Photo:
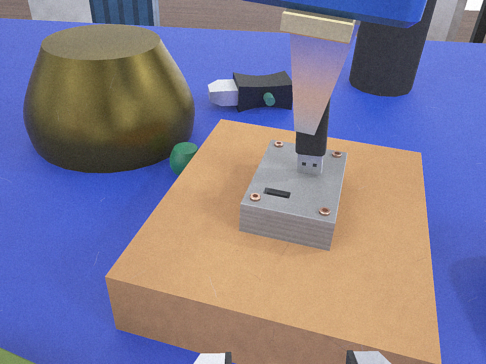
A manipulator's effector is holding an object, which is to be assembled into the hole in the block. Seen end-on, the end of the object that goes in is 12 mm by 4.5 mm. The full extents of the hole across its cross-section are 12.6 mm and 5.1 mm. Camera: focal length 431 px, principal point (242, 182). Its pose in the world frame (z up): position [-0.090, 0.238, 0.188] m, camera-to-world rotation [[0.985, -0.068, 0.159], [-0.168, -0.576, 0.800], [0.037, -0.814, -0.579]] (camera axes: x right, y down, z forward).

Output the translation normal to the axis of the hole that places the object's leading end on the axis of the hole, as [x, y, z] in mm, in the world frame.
[-20.2, -14.4, 0.0]
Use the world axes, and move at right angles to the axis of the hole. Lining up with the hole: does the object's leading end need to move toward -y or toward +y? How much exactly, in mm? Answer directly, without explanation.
14.4 mm -y
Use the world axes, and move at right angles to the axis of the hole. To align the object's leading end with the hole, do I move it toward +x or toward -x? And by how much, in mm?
20.2 mm -x
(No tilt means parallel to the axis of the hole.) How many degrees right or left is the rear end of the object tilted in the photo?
4° left.
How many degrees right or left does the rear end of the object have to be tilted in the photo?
4° right.
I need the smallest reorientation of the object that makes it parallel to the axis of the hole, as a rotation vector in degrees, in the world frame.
[1, 4, 0]
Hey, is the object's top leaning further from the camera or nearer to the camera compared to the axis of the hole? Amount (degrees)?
0°
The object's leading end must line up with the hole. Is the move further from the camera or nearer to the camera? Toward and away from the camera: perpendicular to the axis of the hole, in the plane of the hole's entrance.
nearer
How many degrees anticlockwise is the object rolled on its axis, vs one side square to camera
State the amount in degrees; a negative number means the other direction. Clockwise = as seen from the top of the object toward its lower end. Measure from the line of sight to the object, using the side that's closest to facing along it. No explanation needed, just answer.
-7
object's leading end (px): (309, 171)
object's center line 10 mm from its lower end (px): (310, 154)
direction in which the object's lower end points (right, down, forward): [0.04, 0.82, 0.57]
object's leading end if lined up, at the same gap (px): (276, 191)
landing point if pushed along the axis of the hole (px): (309, 172)
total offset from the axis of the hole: 24.8 mm
